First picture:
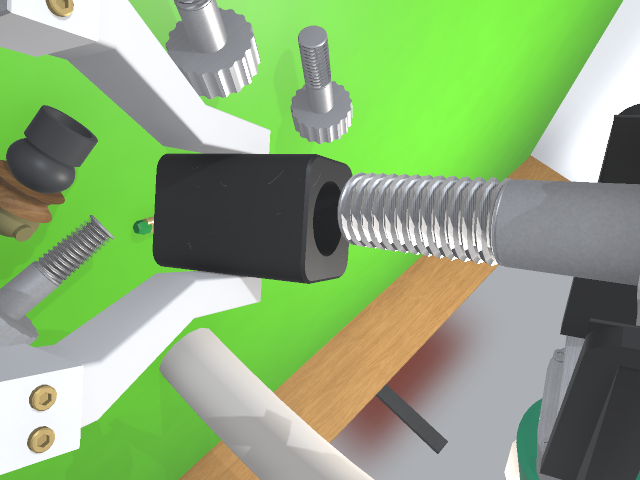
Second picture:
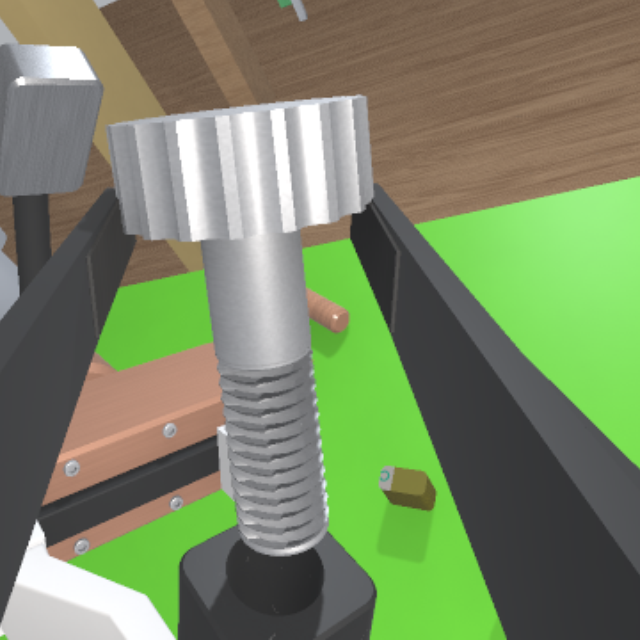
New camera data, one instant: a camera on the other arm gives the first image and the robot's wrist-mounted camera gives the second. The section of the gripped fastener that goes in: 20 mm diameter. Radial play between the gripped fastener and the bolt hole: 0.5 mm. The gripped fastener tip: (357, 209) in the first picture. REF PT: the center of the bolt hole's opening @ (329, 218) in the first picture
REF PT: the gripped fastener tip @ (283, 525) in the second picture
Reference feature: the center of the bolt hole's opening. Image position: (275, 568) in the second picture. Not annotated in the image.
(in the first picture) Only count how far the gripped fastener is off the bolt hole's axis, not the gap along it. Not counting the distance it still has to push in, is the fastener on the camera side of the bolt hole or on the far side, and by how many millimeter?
On the camera side, 2 mm.

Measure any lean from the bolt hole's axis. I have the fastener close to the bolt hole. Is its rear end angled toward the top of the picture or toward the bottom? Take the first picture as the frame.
Bottom

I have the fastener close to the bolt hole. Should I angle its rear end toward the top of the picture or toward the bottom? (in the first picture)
Top

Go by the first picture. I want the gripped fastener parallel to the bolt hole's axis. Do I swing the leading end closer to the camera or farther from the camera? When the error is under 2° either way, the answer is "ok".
Closer

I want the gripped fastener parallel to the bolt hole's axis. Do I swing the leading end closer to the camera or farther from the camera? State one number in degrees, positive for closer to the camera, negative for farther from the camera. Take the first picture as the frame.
13

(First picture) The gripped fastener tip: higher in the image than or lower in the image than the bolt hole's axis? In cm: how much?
Higher, 0.3 cm

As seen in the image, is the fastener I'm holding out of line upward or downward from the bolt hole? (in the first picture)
upward
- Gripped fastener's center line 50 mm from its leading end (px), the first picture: (554, 227)
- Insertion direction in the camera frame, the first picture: [-0.91, -0.07, 0.41]
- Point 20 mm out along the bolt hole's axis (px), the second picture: (281, 495)
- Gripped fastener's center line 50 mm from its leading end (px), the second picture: (257, 301)
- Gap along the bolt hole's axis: 0.9 cm
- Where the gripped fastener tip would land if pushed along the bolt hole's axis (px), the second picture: (280, 555)
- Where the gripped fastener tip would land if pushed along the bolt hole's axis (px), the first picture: (327, 207)

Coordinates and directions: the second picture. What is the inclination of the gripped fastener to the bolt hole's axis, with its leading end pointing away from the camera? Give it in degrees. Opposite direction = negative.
-9

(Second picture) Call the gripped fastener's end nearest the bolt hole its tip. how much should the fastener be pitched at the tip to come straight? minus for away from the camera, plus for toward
-9°
